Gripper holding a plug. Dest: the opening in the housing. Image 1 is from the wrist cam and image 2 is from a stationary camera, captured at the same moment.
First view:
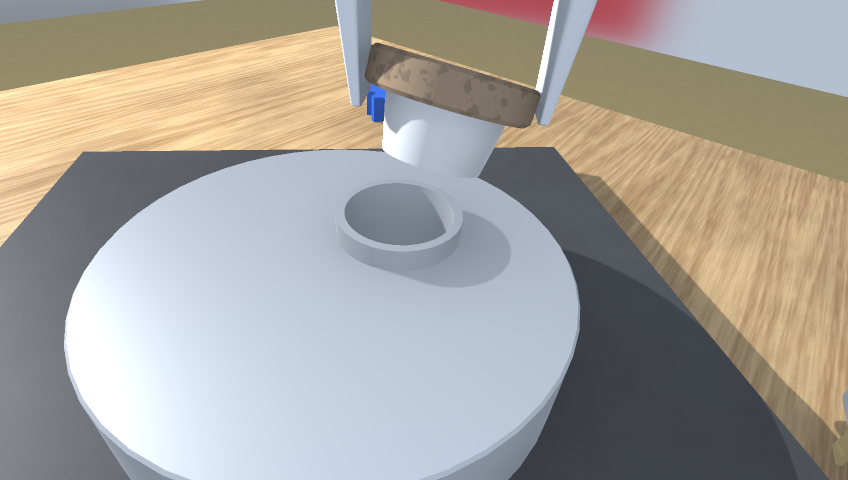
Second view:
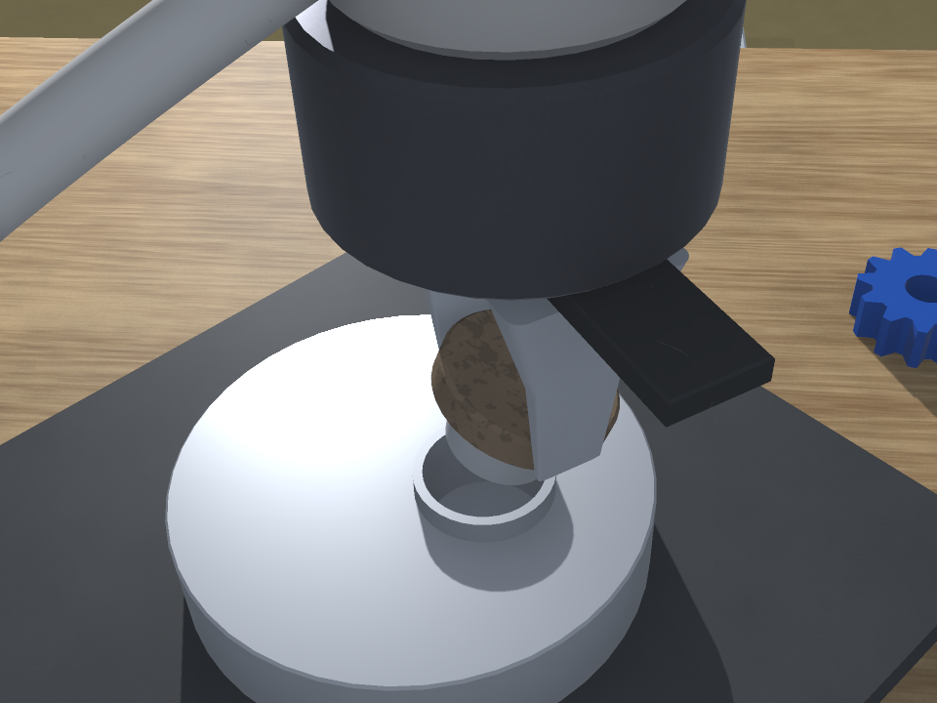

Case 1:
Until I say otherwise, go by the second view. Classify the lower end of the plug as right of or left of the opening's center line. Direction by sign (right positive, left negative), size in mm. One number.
4
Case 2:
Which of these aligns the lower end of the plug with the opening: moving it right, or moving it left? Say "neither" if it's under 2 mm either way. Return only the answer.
Left
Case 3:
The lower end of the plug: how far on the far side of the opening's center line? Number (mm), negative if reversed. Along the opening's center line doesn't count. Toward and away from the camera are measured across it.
-7
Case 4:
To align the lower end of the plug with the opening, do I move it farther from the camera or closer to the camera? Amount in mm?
7 mm farther
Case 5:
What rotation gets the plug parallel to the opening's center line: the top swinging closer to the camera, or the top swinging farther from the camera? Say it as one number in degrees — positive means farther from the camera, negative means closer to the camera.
1.4
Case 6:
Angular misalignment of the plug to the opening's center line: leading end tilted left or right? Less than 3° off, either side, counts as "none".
Left
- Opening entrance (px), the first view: [399, 211]
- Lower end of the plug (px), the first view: [431, 160]
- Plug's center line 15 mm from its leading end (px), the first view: [447, 103]
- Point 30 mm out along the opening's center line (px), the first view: [404, 111]
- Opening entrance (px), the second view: [484, 468]
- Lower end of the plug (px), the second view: [498, 441]
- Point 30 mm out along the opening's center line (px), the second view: [480, 383]
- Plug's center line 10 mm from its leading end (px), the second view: [512, 413]
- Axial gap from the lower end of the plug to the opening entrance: 17 mm
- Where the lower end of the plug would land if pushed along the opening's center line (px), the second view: [499, 488]
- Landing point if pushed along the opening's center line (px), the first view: [426, 213]
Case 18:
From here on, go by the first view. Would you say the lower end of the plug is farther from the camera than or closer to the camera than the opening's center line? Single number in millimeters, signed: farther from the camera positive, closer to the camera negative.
0
